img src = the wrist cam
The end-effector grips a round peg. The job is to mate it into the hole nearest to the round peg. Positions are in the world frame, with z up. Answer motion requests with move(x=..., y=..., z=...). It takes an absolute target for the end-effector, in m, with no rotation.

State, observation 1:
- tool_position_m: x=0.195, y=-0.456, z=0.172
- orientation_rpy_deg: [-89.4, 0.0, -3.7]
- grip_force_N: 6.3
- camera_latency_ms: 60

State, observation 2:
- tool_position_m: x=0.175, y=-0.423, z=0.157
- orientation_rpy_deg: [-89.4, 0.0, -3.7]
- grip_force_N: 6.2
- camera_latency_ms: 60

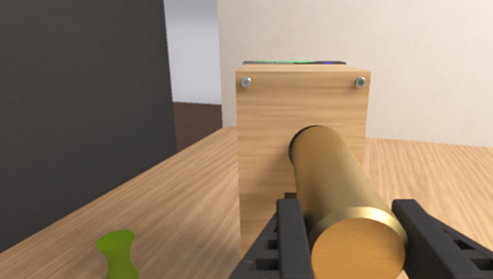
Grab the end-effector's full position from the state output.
x=0.175, y=-0.423, z=0.157
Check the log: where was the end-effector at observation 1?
x=0.195, y=-0.456, z=0.172
